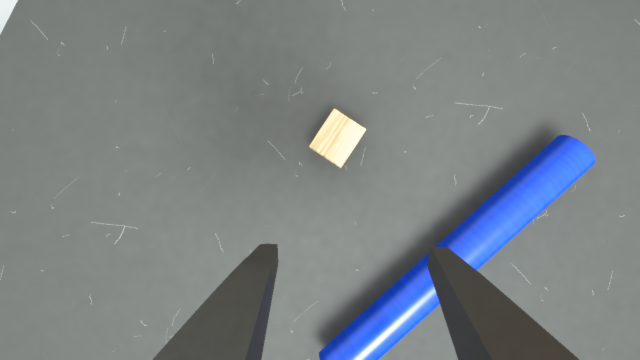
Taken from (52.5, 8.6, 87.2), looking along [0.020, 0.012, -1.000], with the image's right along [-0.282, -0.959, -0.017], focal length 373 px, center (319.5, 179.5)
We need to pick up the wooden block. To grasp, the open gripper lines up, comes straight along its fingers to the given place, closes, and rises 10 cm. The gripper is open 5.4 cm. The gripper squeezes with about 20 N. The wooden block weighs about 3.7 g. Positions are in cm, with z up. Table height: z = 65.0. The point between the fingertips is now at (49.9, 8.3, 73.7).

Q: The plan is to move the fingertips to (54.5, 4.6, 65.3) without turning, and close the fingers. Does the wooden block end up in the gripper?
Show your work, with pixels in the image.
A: Open fingertips: (335, 133) and (428, 134)
Their height above the table: 0.3 cm
Way in: a finger hits the wooden block at (329, 144).
Answer: No.

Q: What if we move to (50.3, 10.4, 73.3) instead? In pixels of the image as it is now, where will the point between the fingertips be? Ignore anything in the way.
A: (296, 256)

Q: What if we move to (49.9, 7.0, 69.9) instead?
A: (374, 230)

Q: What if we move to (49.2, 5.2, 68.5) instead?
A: (411, 230)

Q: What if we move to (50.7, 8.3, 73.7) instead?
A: (346, 230)
